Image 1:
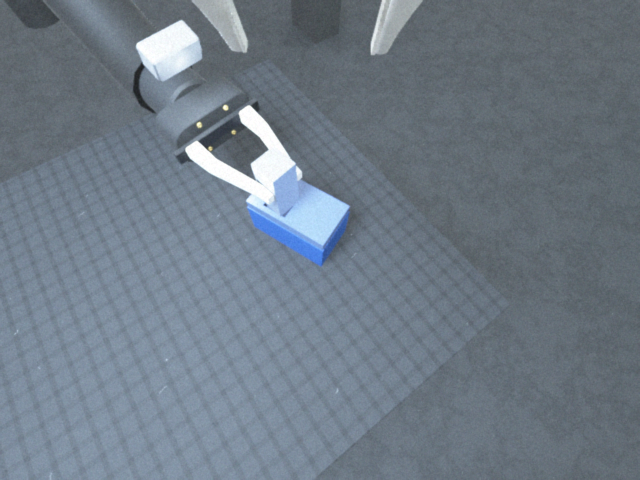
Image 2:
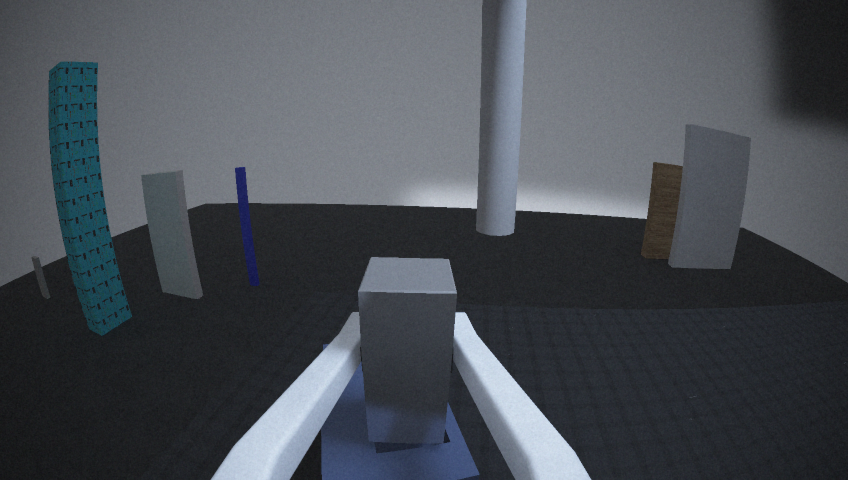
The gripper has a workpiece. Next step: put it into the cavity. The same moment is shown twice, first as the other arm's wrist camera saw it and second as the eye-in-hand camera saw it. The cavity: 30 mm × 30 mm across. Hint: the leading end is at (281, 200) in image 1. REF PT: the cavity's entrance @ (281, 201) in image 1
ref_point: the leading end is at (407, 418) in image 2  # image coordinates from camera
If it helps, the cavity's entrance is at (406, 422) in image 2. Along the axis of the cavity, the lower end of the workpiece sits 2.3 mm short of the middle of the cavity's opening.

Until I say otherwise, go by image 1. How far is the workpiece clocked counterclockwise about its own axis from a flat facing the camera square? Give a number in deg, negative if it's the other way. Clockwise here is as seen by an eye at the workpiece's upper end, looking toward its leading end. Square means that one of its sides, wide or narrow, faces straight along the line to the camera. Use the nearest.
33
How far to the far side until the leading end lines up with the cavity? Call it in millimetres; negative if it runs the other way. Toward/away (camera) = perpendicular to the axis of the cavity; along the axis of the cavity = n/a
0.3
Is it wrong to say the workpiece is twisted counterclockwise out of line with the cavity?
Yes
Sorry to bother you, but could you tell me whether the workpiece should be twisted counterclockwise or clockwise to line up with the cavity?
Counterclockwise
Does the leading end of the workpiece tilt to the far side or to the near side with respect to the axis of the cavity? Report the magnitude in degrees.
Far side, 1 degree
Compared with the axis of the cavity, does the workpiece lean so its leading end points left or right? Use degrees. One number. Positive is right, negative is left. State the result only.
1
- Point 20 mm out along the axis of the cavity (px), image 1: (279, 191)
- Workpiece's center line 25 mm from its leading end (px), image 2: (407, 374)
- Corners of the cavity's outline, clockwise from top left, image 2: (368, 403), (432, 395), (450, 442), (376, 453)
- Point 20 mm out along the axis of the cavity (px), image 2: (405, 389)
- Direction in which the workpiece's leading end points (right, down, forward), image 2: [-0.02, 0.96, 0.29]
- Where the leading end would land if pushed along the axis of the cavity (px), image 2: (407, 422)
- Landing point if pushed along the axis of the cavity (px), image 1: (281, 201)
